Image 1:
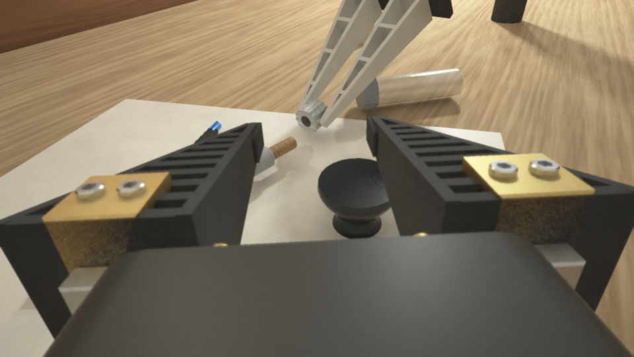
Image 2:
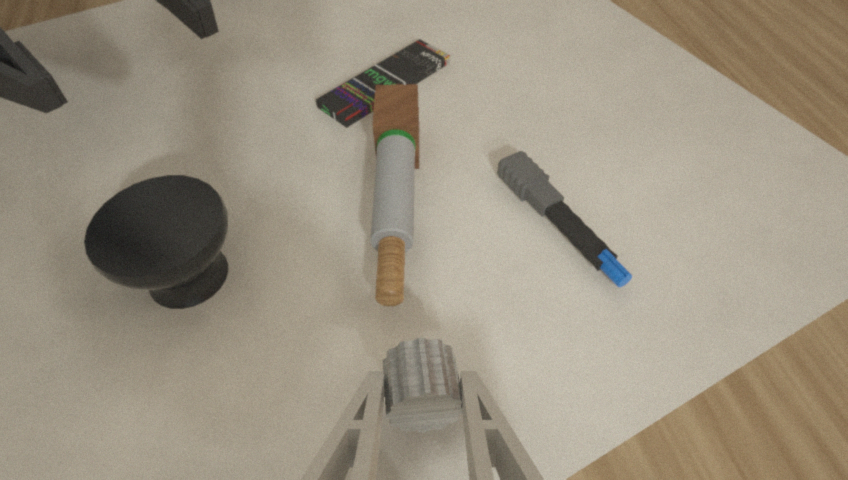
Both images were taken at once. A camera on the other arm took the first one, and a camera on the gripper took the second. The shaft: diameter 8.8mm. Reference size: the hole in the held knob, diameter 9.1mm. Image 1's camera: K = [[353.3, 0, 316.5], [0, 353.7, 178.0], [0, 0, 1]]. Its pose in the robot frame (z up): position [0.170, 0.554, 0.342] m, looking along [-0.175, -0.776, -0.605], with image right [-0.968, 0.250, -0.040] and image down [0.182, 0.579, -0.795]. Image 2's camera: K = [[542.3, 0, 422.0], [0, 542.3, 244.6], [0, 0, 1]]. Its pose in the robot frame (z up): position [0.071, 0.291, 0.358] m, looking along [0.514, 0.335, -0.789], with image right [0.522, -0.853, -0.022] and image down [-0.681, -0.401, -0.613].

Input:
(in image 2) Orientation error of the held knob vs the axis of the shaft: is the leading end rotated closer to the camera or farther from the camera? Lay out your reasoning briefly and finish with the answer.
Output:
If it were straight, the held knob would be seen about 64° from end-on
It's seen about 57° from end-on
Its back end leans 64 - 57 = 7° closer to the camera, so its leading end points farther from the camera
Answer: farther

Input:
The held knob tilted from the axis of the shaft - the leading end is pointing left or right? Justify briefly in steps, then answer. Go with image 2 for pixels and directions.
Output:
Leading end at [419, 359]
10 mm back along its center line: [422, 391]
If it were straight, that would be at [418, 394]
The difference has a component of 3.8 px right
At about 3.8 px/mm, that's 3.8 / 3.8 = 1.0 mm
Its back end leans asin(1.0 / 10) = 6° that way, so its leading end points left
Answer: left

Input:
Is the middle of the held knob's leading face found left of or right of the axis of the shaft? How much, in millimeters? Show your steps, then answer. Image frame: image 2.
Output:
Leading end at [419, 359], shaft at [389, 300]
Gap along the axis ≈ 21.6 mm
Pushed straight on, it lands at [419, 293]
Its miss has a component of 29.6 px right
Scale that way ≈ 3.31 px/mm
Offset = 29.6 / 3.31 = 8.9 mm
Answer: 8.9 mm right

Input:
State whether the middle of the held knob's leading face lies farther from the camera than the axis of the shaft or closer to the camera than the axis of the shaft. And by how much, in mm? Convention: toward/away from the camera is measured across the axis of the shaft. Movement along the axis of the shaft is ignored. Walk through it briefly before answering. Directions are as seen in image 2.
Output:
Image 2: leading end at [419, 359], shaft at [389, 300]
Image 1: leading end at [305, 121], shaft at [293, 142]
Let g be the gap along the axis, d the offset away from image 2's camera, and s the offset to the right in image 2
s ≈ 9.0 mm
In image 2 it looks 15.9 mm out along the axis: 0.85 g + 0.53 d - 0.02 s = 15.9
In image 1 it looks 15.3 mm out along the axis: 0.83 g - 0.31 d - 0.45 s = 15.3
Solving: g = 21.7 mm, d = -4.4 mm
Answer: 4.4 mm closer
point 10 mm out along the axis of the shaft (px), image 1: [303, 136]
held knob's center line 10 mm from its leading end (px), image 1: [314, 114]
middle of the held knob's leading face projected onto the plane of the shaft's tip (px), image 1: [283, 132]

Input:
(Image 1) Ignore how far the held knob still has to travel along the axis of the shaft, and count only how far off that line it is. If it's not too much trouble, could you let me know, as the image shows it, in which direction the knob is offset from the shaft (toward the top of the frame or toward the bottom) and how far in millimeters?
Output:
Toward the top of the frame, 8.5 mm

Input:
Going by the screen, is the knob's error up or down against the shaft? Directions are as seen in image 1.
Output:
The error is up on the screen.
